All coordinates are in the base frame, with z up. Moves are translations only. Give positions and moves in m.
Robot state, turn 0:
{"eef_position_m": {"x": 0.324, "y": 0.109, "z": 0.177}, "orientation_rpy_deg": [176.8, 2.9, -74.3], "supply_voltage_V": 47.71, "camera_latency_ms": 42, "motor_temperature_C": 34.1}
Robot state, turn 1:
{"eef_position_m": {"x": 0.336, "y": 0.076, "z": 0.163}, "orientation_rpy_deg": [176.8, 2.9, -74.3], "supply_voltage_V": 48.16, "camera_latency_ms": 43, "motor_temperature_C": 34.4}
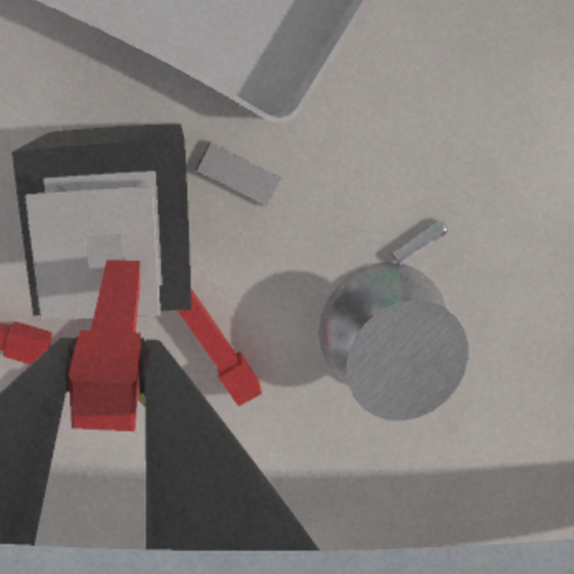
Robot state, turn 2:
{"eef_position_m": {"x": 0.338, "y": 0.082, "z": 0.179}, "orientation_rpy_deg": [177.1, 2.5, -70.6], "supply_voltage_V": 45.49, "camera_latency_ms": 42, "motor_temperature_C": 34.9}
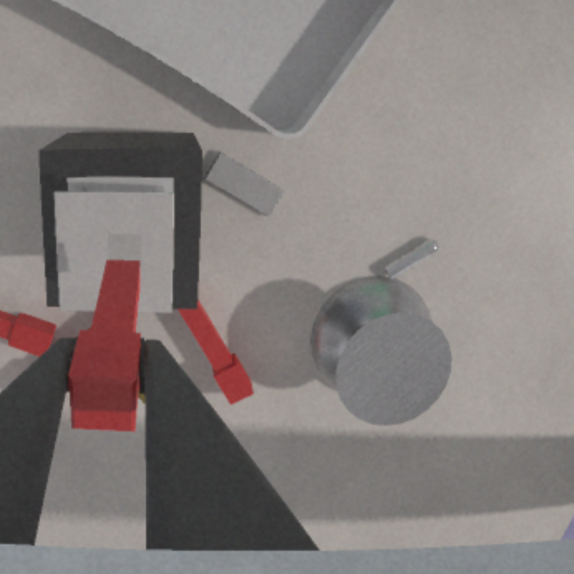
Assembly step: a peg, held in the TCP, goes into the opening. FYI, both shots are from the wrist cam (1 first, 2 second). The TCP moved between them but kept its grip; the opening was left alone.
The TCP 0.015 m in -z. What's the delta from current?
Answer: {"x": 0.000, "y": 0.000, "z": -0.015}

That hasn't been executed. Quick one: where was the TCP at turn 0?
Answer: {"x": 0.324, "y": 0.109, "z": 0.177}
